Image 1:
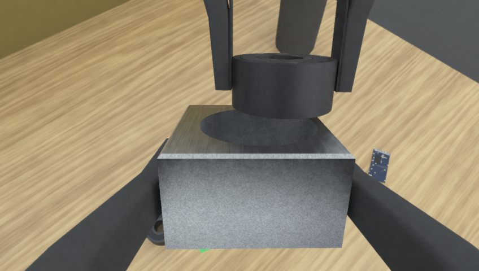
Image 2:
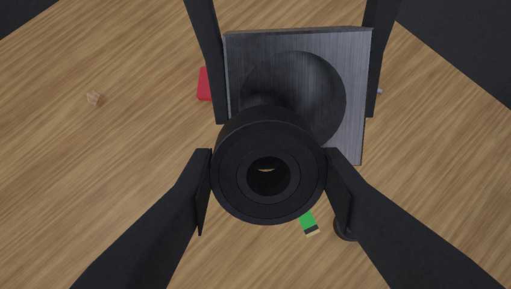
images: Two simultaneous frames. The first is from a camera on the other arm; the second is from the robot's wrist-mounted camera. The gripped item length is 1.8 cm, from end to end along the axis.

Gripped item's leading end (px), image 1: (280, 104)
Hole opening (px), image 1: (257, 123)
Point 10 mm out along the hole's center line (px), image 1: (258, 94)
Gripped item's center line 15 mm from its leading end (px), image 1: (283, 65)
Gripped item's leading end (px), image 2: (265, 154)
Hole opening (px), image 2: (292, 106)
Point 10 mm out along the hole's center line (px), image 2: (296, 114)
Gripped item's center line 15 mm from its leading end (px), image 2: (268, 172)
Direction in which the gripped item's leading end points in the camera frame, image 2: [-0.03, -0.37, 0.93]
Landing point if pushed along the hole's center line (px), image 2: (265, 151)
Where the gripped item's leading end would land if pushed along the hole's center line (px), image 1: (280, 110)
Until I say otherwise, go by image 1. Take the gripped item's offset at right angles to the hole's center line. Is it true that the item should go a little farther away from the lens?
No
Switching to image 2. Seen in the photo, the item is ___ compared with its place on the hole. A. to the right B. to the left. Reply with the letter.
B
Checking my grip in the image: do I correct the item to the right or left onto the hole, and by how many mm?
Right, 14 mm
